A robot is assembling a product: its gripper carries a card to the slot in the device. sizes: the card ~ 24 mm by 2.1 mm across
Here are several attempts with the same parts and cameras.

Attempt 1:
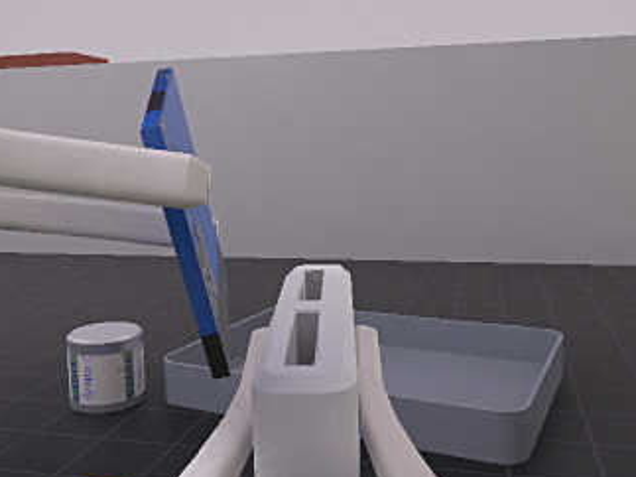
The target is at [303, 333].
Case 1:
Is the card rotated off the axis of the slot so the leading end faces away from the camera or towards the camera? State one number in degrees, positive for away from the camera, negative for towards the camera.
+18
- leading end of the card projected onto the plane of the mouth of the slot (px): [222, 359]

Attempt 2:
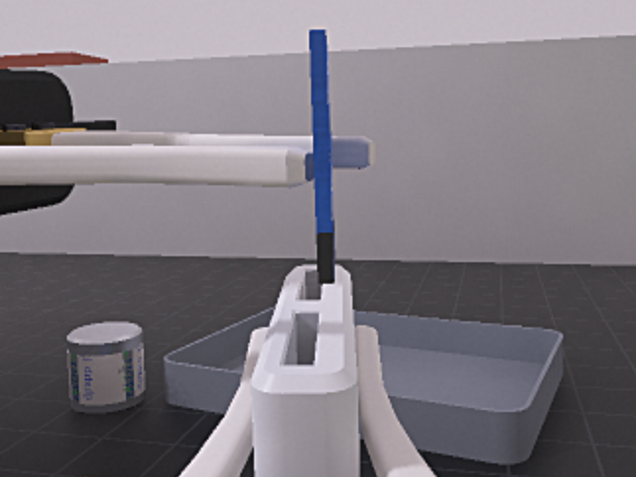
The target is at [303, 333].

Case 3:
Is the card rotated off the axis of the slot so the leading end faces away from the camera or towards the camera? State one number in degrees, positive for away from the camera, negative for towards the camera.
-3
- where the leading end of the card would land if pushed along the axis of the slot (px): [329, 337]

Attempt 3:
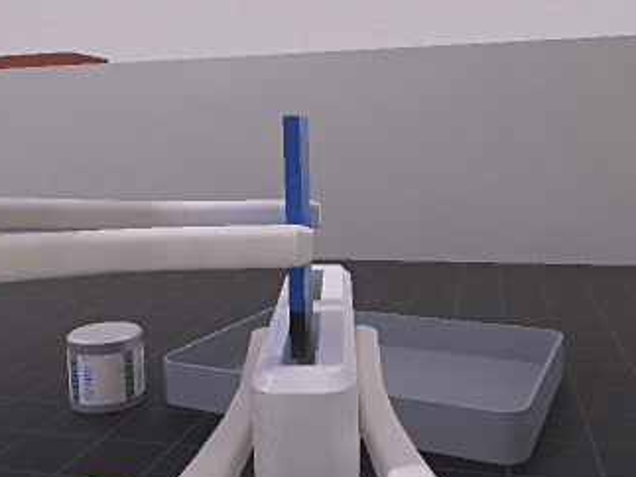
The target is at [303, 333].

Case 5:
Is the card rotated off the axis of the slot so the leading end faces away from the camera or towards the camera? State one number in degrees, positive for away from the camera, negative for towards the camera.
0
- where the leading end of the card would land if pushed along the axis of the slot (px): [303, 333]

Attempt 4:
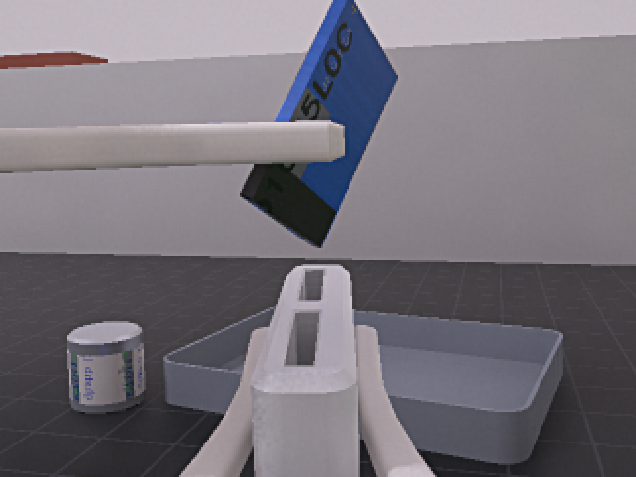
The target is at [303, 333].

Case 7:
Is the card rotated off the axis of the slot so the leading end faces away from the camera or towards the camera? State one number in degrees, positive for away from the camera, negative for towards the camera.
-16
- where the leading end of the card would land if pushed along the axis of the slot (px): [287, 335]

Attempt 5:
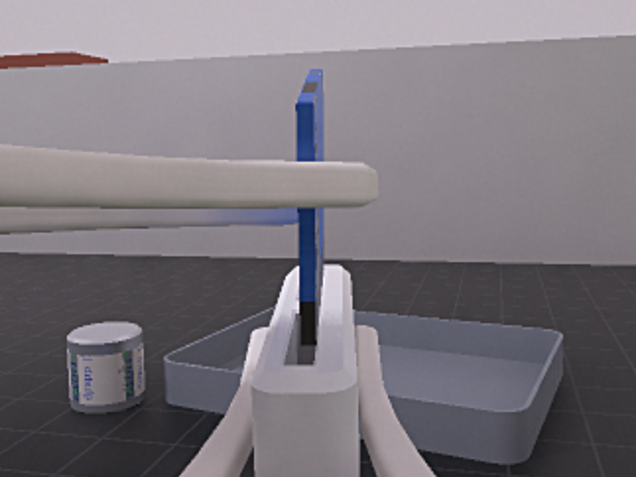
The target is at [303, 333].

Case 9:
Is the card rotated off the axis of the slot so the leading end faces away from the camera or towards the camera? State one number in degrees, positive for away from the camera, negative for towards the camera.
+13
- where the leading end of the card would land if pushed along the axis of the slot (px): [314, 338]

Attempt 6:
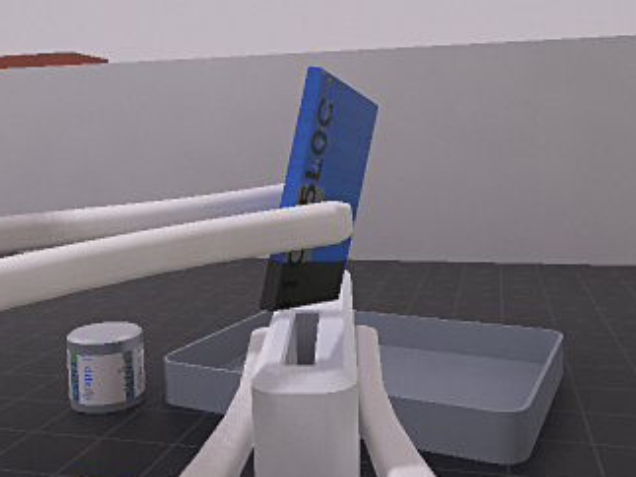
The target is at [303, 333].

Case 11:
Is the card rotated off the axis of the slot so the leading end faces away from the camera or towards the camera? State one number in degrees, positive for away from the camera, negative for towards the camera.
-6
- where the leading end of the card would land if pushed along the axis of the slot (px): [304, 339]

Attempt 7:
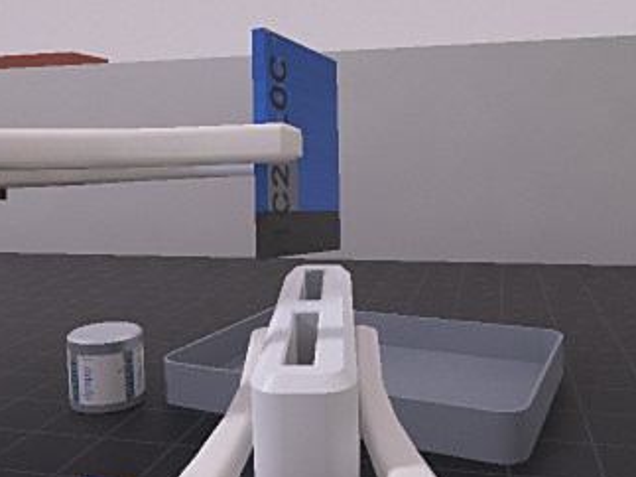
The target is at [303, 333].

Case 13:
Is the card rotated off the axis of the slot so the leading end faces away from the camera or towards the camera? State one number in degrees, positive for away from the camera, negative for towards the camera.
-8
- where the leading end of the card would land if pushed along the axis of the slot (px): [304, 325]

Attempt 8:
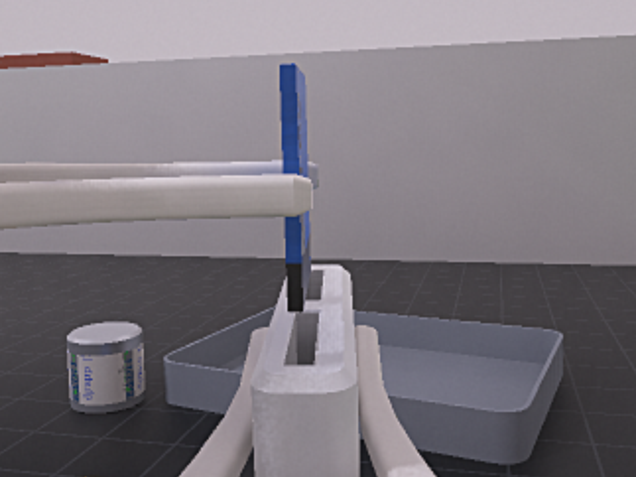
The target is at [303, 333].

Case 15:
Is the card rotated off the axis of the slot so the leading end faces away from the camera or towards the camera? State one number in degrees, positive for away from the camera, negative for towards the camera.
0
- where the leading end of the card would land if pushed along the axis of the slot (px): [302, 334]
